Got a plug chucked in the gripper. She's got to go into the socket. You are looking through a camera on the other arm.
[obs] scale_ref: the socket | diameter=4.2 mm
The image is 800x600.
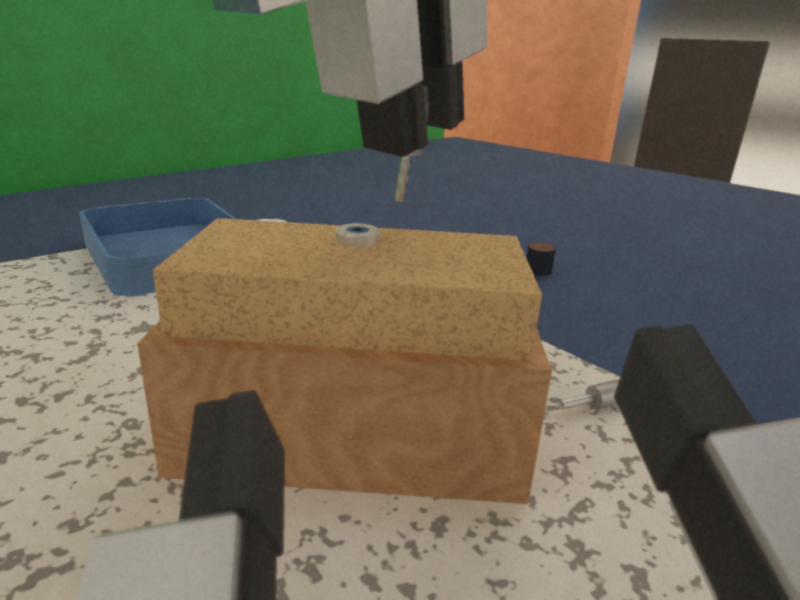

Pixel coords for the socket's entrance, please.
(357, 229)
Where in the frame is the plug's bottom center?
(399, 200)
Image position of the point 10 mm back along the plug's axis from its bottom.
(403, 174)
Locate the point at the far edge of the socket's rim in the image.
(358, 227)
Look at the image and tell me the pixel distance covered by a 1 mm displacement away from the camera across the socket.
0.8
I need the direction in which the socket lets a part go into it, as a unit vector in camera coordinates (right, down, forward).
[-0.05, 0.91, 0.40]
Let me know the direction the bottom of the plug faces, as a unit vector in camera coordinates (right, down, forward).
[-0.16, 0.90, 0.41]
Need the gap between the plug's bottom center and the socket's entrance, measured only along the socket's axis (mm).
8.6
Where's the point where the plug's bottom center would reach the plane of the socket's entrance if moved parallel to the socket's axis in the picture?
(398, 222)
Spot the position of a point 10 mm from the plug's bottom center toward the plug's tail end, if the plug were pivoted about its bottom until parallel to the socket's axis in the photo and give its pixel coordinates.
(400, 173)
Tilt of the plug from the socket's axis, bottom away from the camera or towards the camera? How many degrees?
1° away
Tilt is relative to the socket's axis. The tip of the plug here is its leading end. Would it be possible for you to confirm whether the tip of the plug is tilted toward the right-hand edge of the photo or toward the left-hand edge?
It is tilted toward the left-hand edge.
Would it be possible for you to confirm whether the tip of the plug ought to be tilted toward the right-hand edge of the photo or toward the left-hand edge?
It ought to be tilted toward the right-hand edge.
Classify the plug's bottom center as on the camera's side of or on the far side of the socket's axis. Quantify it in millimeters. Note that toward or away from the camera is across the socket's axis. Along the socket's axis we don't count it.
10.8 mm to the far side
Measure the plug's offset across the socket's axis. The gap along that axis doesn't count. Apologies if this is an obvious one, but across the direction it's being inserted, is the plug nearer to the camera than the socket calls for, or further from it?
further
